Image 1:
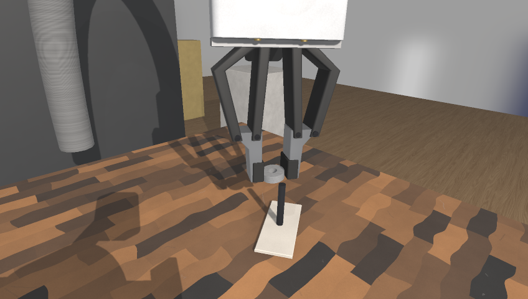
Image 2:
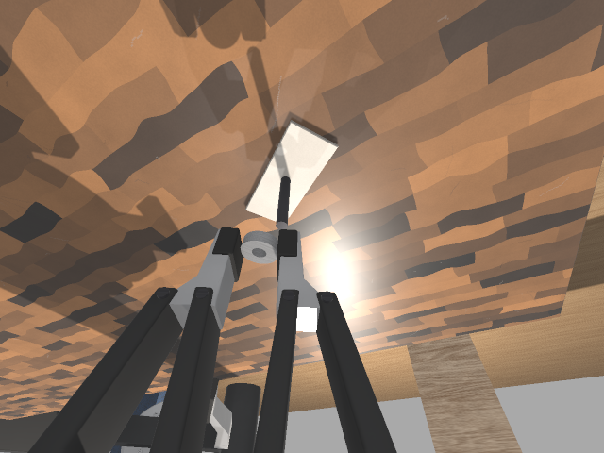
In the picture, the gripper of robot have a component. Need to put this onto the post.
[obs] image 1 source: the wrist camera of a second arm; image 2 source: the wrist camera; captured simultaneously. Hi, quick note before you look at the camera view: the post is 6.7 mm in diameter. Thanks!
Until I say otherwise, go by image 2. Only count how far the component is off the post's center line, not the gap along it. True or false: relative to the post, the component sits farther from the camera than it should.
True
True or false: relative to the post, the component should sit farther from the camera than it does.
False
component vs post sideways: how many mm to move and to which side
9.6 mm, right
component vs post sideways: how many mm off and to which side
9.6 mm, left
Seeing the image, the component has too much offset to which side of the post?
The left
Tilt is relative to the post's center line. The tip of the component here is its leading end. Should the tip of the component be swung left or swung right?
It should be swung left.
